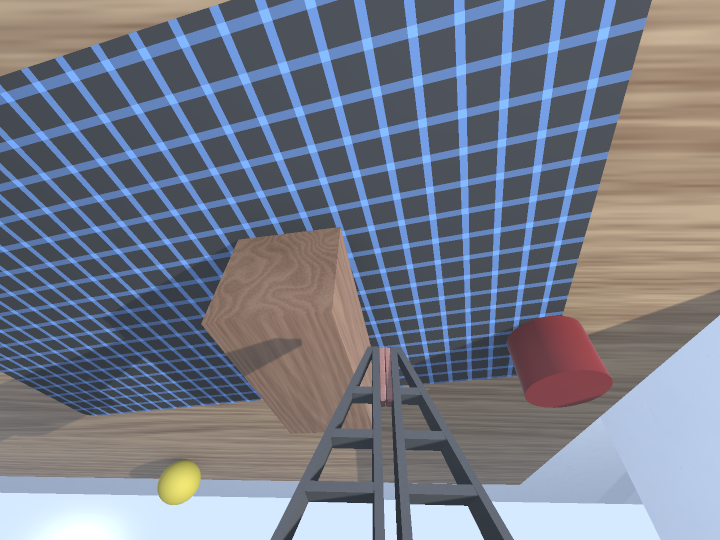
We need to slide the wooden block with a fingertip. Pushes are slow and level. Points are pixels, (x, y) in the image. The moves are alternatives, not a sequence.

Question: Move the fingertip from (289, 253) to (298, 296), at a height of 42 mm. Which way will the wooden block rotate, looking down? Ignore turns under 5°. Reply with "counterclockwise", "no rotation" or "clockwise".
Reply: no rotation

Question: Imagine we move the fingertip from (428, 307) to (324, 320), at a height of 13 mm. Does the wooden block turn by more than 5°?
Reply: No.

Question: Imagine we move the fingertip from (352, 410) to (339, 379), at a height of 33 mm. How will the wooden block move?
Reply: It slides along with almost no turn.
